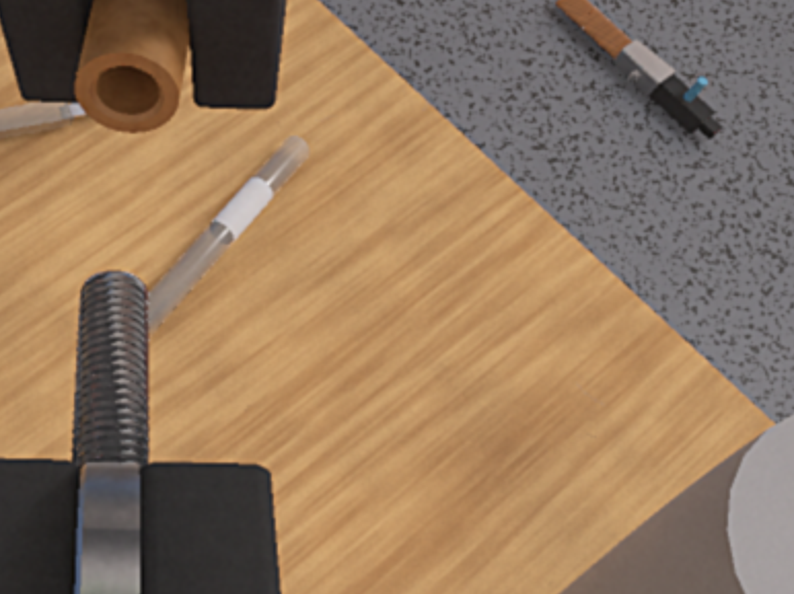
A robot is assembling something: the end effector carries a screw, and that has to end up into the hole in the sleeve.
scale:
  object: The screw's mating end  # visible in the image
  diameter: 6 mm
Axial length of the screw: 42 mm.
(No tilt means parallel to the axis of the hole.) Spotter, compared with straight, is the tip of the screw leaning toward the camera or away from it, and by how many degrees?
Away from the camera, 11.0°
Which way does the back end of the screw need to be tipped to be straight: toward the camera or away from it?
The back end needs to be tipped away from the camera.
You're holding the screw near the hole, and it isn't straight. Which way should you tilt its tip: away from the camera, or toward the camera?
toward
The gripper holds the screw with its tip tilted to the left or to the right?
The tip is tilted to the left.
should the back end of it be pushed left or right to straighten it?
left
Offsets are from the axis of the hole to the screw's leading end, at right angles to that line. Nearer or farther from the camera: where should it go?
farther
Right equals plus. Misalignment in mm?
2.2 mm
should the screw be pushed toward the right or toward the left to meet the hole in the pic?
toward the left
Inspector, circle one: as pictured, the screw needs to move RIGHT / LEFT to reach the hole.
Left
